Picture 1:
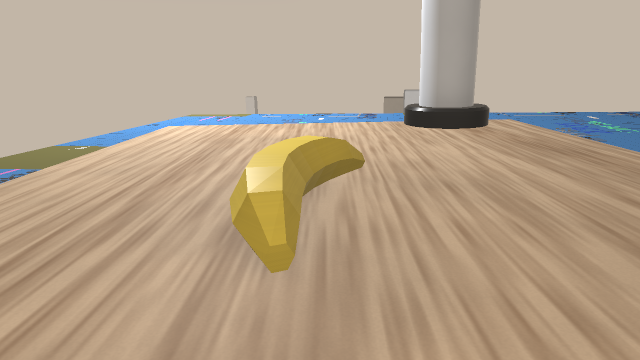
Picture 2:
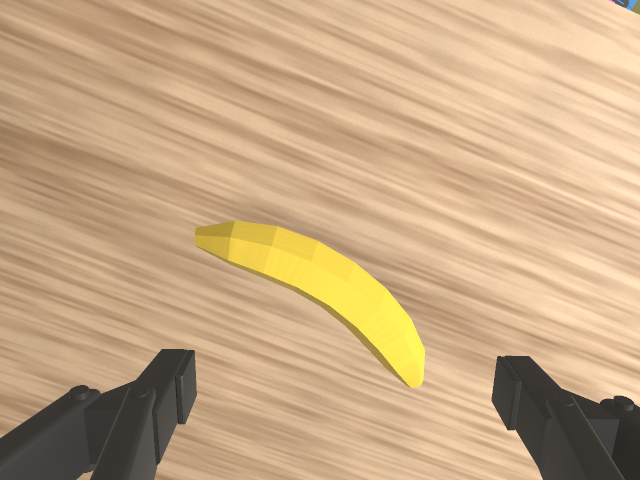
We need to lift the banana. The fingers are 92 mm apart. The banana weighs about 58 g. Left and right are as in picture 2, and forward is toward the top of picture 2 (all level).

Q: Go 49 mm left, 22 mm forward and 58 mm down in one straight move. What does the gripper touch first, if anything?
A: Nothing
